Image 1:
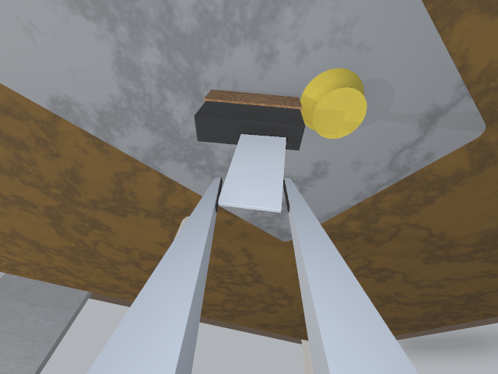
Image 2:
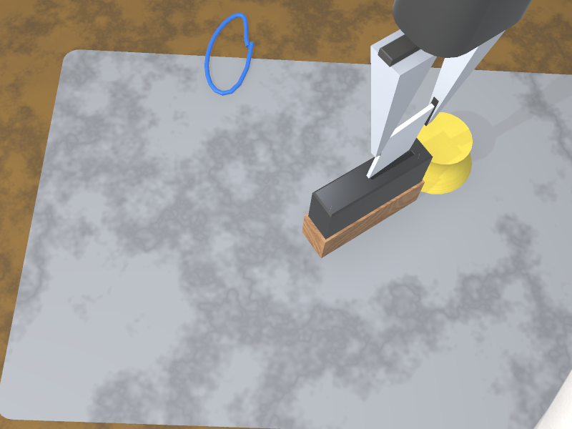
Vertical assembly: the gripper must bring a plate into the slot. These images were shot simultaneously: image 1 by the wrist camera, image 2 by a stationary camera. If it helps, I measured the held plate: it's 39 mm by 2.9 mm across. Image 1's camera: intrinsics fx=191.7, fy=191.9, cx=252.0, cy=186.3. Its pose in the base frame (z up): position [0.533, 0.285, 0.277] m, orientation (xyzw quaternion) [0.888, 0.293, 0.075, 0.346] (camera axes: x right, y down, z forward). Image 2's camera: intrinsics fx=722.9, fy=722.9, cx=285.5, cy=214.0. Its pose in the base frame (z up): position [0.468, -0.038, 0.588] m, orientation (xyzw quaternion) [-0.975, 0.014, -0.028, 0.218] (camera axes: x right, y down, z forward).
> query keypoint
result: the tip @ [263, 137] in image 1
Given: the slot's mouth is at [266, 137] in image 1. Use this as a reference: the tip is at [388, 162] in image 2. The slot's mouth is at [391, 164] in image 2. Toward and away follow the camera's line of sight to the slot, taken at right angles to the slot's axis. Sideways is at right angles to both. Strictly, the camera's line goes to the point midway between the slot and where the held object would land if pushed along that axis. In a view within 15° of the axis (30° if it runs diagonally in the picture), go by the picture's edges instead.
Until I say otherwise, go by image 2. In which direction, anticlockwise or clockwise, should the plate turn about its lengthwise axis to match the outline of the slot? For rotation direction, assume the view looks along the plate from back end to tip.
Clockwise

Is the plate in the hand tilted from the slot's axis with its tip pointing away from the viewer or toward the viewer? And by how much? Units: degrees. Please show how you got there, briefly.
If it were straight, the plate would be seen about 31° from end-on
It's seen about 24° from end-on
Its back end leans 31 - 24 = 7° toward the viewer, so its tip points away from the viewer
So: 7° away

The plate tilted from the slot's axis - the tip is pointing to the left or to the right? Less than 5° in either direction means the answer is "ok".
ok
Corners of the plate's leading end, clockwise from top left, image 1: [241, 133], [286, 137], [285, 140], [241, 136]
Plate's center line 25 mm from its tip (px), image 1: [259, 155]
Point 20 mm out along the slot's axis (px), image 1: [266, 149]
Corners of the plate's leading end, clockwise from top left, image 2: [366, 175], [406, 146], [409, 149], [368, 178]
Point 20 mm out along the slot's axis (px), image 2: [396, 151]
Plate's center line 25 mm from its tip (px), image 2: [394, 150]
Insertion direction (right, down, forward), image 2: [-0.05, 0.43, 0.90]
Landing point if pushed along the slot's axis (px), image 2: [387, 164]
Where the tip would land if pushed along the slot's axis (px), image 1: [263, 135]
